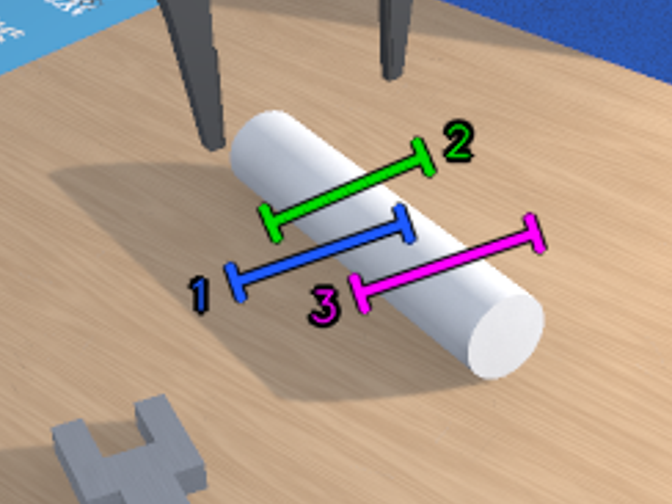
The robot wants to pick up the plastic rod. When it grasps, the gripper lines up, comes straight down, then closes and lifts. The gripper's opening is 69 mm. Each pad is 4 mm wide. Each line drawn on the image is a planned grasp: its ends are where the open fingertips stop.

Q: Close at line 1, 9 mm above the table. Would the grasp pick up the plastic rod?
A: Yes.
